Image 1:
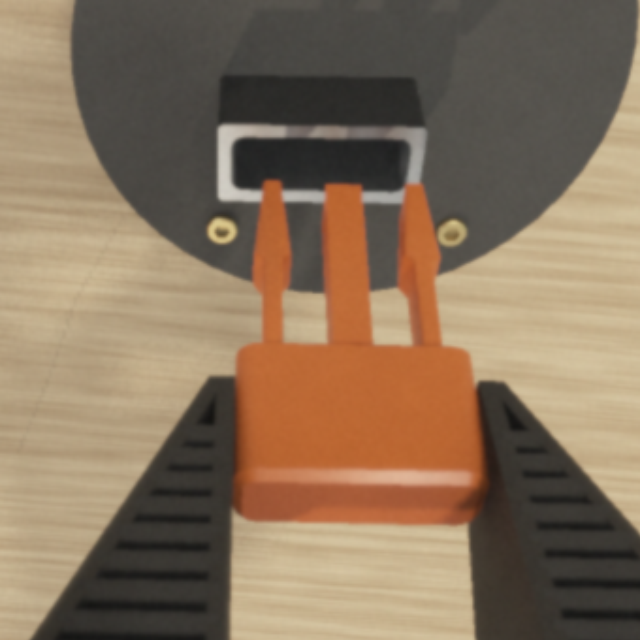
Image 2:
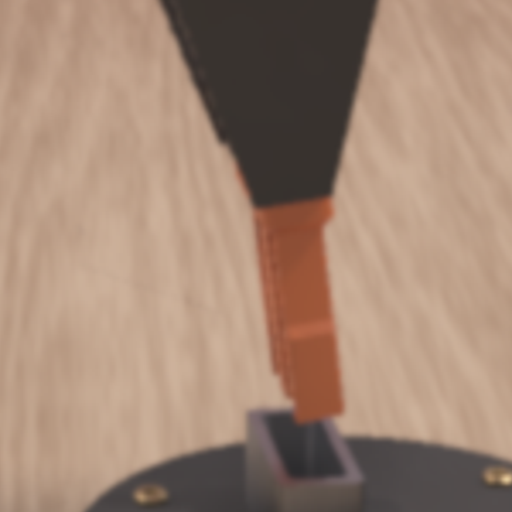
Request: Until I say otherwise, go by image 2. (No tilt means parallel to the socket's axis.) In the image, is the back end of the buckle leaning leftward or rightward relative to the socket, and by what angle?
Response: Leftward, 8°

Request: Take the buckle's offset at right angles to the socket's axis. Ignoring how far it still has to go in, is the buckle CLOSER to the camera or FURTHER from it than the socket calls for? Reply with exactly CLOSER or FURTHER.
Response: CLOSER

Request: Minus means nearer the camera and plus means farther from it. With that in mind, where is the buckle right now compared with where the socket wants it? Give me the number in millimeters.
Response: -2 mm

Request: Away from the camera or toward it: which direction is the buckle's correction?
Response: Away from the camera.
